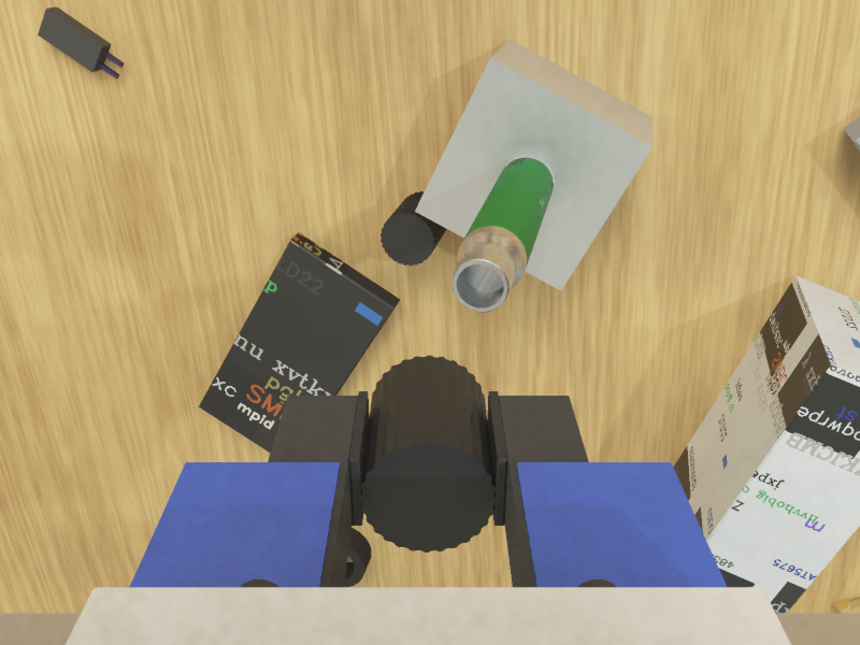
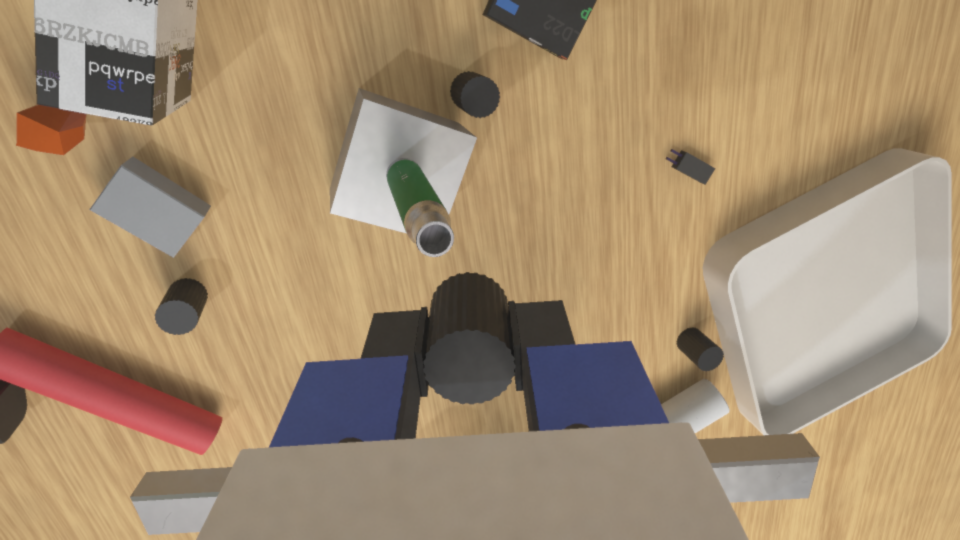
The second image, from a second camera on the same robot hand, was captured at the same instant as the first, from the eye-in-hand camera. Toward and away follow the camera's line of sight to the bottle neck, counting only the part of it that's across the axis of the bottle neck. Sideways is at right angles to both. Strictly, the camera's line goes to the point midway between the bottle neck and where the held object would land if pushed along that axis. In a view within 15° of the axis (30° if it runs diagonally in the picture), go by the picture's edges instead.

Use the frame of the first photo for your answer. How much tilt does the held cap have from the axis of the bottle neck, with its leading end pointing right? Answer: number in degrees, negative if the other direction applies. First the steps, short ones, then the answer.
Leading end at [428, 405]
20 mm back along its center line: [428, 477]
If it were straight, that would be at [396, 476]
The difference has a component of 29.1 px right
At about 6.77 px/mm, that's 29.1 / 6.77 = 4.3 mm
Its back end leans asin(4.3 / 20) = 12° that way, so its leading end points left
=> -12
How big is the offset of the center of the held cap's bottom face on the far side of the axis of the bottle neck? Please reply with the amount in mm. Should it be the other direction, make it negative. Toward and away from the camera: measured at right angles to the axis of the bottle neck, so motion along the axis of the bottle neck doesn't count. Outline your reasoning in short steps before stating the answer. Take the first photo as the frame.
The first photo: leading end at [428, 405], bottle neck at [479, 286]
The second photo: leading end at [469, 306], bottle neck at [435, 239]
Let g be the gap along the axis, d the offset away from the first photo's camera, and s the offset to the right in the first photo
s ≈ 0.3 mm
In the first photo it looks 22.0 mm out along the axis: 0.44 g + 0.9 d = 22.0
In the second photo it looks 18.7 mm out along the axis: 0.41 g - 0.72 d - 0.57 s = 18.7
Solving: g = 47.9 mm, d = 1.0 mm
=> 1.0
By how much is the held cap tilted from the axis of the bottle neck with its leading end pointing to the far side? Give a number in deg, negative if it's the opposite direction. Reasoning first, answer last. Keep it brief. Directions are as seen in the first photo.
Leading end at [428, 405]
20 mm back along its center line: [428, 477]
If it were straight, that would be at [396, 476]
The difference has a component of 10.2 px to the near side
At about 5.27 px/mm, that's 10.2 / 5.27 = 1.9 mm
Its back end leans asin(1.9 / 20) = 5° that way, so its leading end points to the far side
=> 5
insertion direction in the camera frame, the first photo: [0.24, -0.44, 0.87]
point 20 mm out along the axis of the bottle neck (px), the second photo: [447, 264]
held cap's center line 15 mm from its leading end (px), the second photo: [469, 340]
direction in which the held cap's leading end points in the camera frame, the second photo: [0.00, -0.44, 0.90]
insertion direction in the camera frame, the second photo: [-0.23, -0.39, 0.89]
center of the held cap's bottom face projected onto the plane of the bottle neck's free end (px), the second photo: [435, 236]
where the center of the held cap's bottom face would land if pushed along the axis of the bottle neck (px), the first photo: [479, 290]
